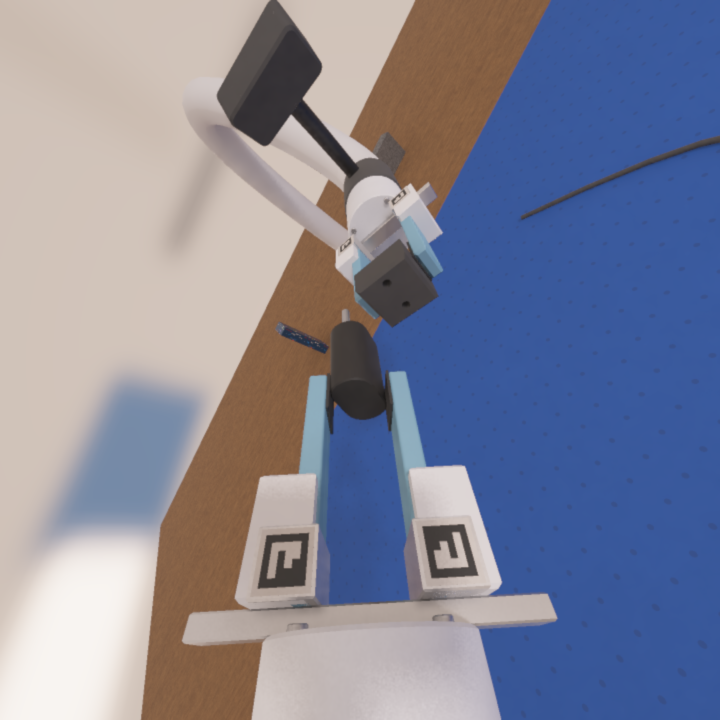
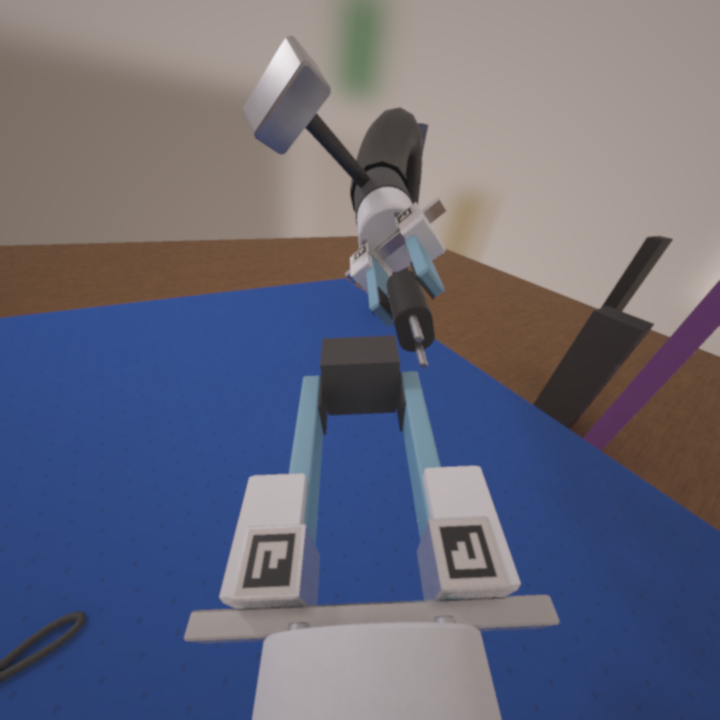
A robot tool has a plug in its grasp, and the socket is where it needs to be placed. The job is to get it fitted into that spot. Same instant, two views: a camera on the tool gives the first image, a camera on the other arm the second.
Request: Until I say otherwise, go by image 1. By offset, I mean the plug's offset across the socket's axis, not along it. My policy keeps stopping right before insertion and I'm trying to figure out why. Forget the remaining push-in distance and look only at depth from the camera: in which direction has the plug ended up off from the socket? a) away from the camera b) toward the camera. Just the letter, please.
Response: a
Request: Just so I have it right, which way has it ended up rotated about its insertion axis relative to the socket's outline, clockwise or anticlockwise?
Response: Clockwise
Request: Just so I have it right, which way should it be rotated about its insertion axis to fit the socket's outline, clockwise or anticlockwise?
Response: Anticlockwise
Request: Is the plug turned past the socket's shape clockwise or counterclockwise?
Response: clockwise
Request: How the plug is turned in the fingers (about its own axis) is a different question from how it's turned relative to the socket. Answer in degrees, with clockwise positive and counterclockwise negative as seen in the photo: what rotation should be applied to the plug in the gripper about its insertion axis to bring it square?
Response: +25°
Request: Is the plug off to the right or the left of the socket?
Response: It's off to the left.
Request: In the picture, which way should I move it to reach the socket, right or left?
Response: right
